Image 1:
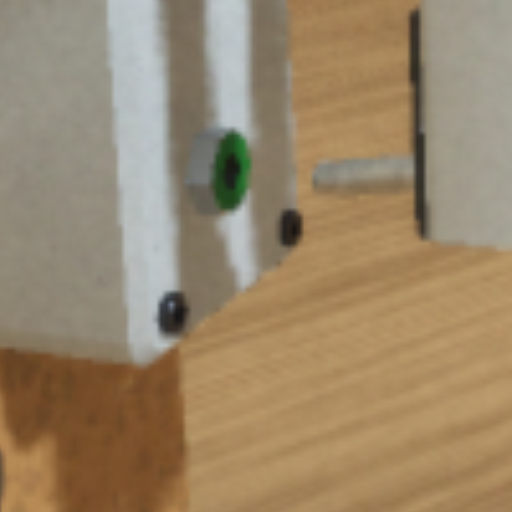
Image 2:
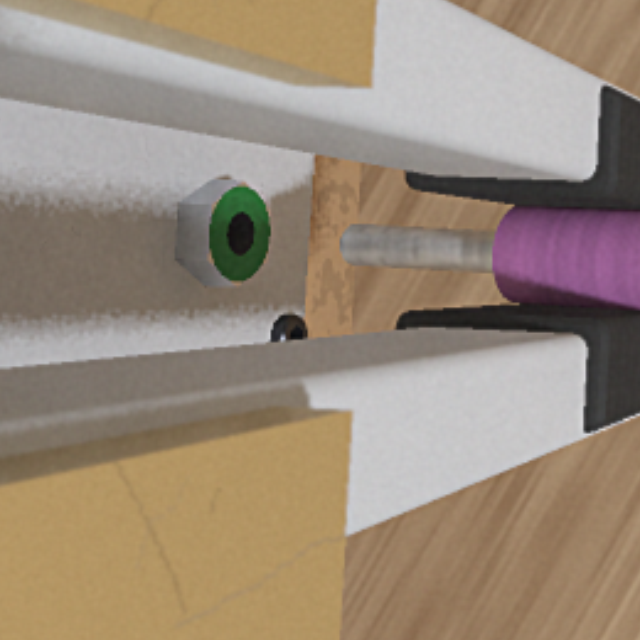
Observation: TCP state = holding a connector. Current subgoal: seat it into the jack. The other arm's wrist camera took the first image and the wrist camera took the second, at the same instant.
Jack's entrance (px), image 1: [231, 171]
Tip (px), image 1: [318, 180]
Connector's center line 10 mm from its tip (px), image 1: [400, 174]
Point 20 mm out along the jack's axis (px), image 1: [396, 185]
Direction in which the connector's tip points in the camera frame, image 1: [-0.90, 0.12, 0.42]
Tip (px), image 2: [349, 244]
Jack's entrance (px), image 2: [240, 233]
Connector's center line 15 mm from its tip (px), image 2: [490, 252]
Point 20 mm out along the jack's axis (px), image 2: [441, 241]
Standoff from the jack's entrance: 11.0 mm
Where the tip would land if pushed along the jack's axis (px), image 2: [239, 239]
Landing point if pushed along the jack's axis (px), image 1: [229, 172]
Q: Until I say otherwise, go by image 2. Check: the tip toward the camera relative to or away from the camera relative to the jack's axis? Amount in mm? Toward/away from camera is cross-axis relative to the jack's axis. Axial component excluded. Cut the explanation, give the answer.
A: 0.0 mm
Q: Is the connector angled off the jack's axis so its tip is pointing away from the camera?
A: Yes
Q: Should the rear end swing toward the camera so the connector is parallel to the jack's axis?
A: No
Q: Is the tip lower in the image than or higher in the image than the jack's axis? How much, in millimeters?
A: 0.6 mm lower
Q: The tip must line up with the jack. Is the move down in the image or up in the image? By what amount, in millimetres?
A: 0.6 mm up
